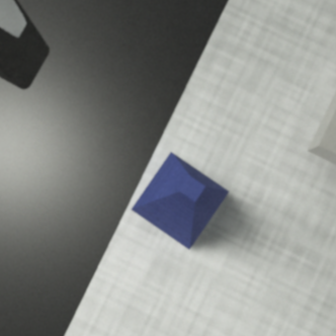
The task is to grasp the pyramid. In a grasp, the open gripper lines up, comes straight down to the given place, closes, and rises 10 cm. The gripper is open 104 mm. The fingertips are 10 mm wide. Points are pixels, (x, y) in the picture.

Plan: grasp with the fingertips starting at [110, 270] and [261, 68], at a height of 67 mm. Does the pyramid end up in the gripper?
Yes
